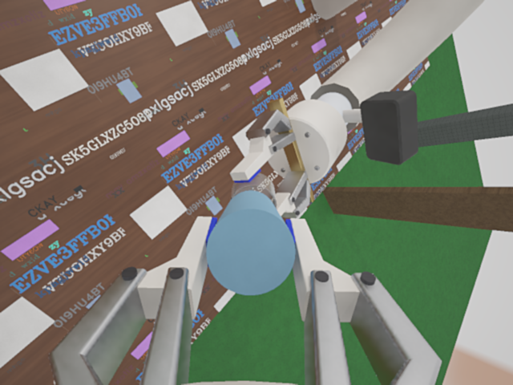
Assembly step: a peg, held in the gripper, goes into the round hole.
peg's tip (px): (250, 215)
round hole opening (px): (253, 206)
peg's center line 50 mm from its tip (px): (250, 238)
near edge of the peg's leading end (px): (250, 190)
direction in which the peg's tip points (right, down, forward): [-0.02, -0.10, 0.99]
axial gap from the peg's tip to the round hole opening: 26.1 mm
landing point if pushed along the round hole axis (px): (251, 195)
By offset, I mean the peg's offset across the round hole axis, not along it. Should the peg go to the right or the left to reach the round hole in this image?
The right
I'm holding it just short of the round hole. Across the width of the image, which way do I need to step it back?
To the right.
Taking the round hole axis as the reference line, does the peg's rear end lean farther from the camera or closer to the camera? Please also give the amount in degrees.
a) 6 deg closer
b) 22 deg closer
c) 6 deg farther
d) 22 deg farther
b
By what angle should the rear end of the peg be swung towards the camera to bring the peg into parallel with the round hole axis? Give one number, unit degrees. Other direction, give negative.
-22
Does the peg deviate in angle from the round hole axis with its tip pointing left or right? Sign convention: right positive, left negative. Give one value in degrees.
0
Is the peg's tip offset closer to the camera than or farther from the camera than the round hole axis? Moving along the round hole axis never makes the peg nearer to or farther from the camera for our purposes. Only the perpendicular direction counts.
closer
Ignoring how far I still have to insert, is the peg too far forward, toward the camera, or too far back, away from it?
It's too far forward.
